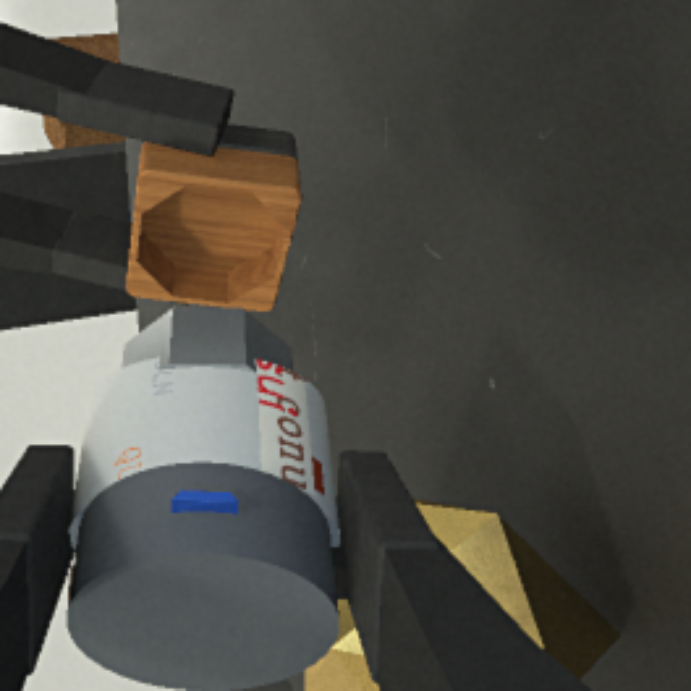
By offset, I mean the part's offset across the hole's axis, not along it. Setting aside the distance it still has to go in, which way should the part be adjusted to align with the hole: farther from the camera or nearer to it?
Farther
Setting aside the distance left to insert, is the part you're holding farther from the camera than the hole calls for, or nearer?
Nearer
